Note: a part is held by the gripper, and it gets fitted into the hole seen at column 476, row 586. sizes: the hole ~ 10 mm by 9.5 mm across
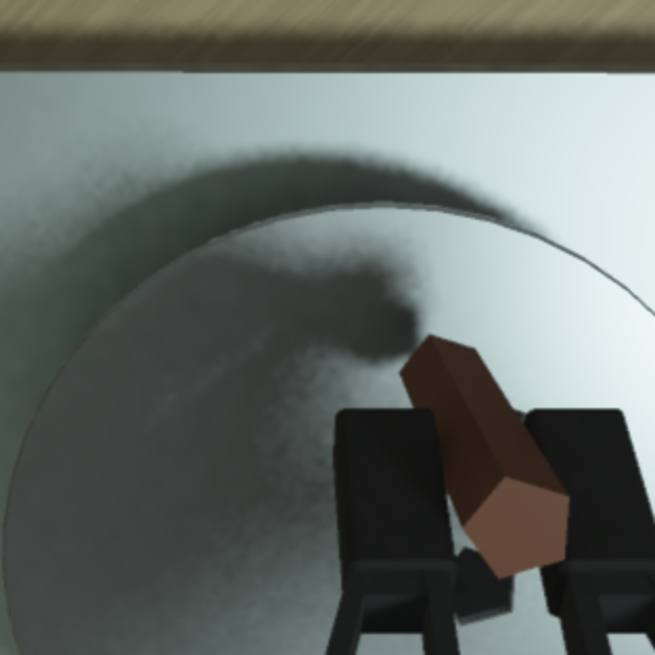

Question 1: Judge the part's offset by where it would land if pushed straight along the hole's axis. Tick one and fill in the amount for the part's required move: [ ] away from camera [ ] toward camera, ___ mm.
Away from camera, 30.0 mm
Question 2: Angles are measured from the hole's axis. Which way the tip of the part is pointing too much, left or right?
It points too much to the left.
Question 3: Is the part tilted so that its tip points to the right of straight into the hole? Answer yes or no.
no
